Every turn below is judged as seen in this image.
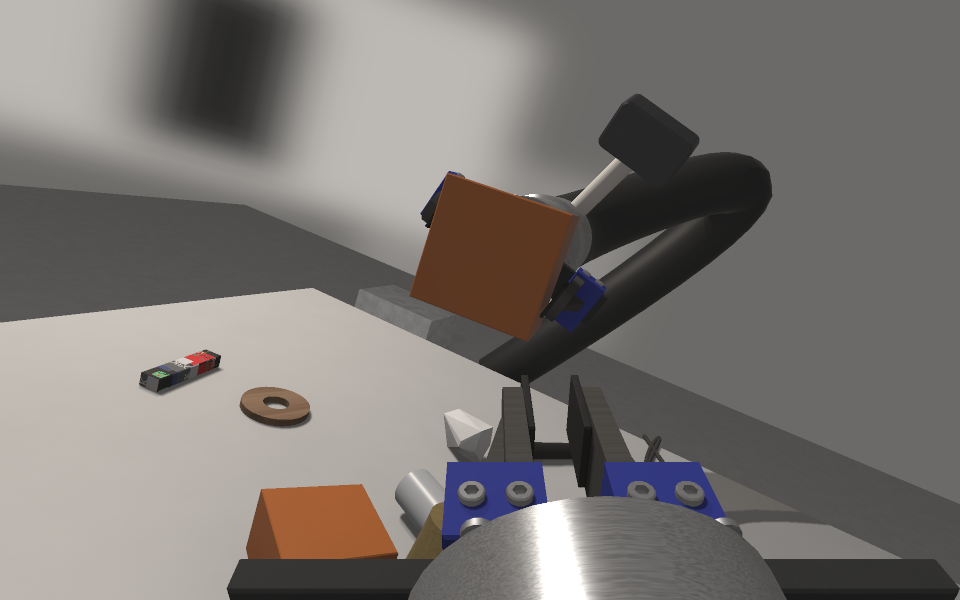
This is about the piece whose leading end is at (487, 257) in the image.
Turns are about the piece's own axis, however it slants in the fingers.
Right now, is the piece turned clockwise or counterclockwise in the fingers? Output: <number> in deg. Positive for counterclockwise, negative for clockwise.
18

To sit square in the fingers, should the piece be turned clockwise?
Yes
